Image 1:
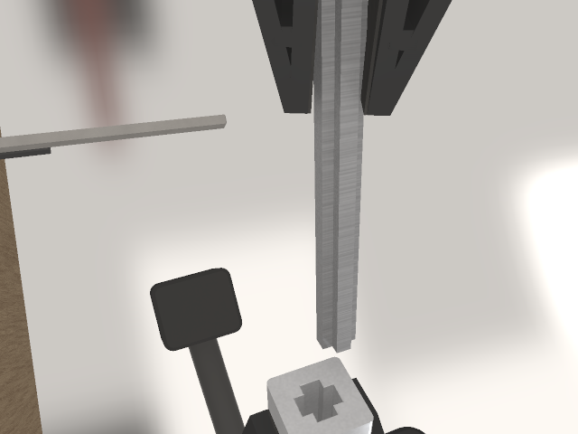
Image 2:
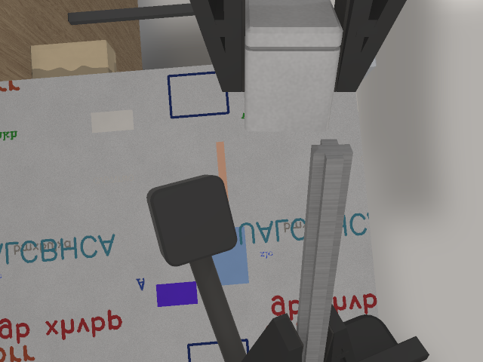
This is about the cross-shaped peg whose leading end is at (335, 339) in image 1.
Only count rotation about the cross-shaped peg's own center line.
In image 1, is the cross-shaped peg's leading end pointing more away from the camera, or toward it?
away
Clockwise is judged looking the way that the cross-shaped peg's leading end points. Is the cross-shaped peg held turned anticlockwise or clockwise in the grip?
anticlockwise
